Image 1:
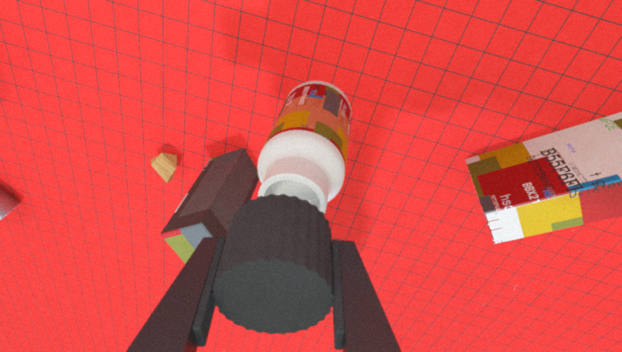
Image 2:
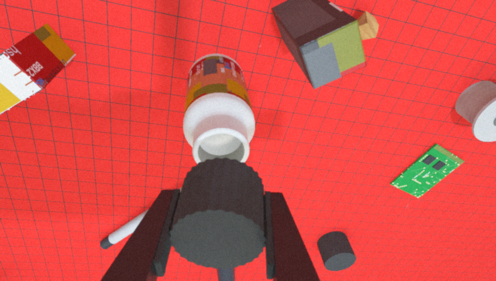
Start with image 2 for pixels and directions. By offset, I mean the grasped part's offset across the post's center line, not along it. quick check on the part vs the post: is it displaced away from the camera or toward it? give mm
away from the camera, 3 mm
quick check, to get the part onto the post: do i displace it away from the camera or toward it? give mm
toward the camera, 3 mm
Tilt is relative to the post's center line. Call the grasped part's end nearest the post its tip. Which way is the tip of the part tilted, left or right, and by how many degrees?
Right, 7 degrees
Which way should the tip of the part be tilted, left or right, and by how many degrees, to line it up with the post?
Left, 7 degrees
